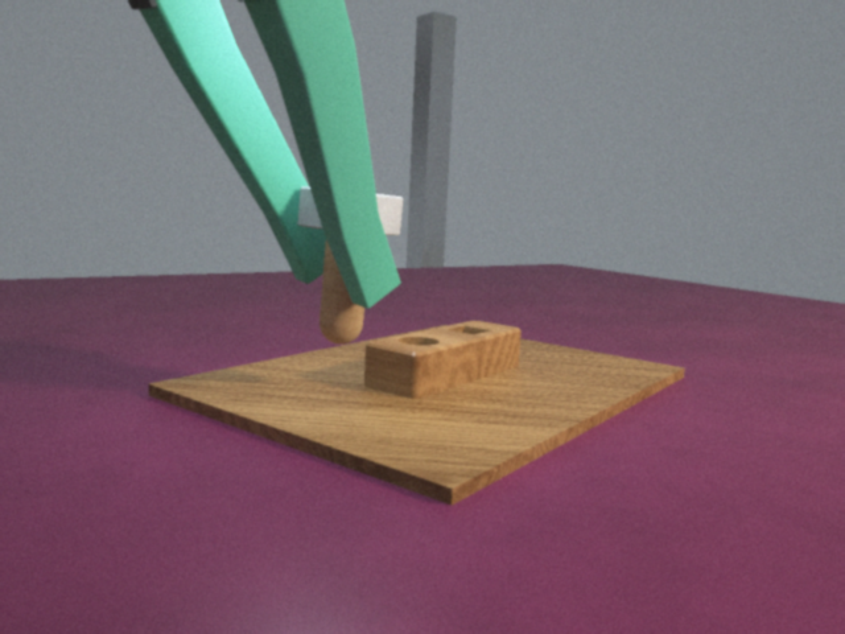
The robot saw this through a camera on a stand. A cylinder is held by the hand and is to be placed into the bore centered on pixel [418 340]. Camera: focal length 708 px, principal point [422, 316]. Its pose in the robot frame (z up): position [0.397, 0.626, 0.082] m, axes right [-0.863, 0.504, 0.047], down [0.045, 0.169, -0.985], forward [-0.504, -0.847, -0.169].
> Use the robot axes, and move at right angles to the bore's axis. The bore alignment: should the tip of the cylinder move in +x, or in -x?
-x
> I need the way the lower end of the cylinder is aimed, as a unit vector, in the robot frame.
[0.06, -0.02, -1.00]
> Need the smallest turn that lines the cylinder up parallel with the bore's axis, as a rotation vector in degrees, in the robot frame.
[1, 3, 0]
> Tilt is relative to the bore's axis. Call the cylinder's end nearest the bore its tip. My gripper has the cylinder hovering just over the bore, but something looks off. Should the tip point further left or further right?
Further right.
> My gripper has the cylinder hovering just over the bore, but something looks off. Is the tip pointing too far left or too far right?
Too far left.
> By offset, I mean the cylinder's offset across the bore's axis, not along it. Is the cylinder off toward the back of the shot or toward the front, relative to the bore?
Toward the front
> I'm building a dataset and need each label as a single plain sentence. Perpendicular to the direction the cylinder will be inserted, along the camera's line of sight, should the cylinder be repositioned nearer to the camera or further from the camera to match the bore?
It should be repositioned further from the camera.
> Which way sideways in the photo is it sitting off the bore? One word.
left
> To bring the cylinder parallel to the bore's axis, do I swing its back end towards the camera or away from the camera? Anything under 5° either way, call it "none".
none
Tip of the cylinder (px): [339, 343]
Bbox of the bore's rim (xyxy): [398, 336, 439, 345]
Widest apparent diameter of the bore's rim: 42 px
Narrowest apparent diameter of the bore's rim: 8 px
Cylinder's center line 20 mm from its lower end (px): [343, 292]
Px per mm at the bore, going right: 2.4
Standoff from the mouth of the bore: 1 mm
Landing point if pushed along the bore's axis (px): [339, 346]
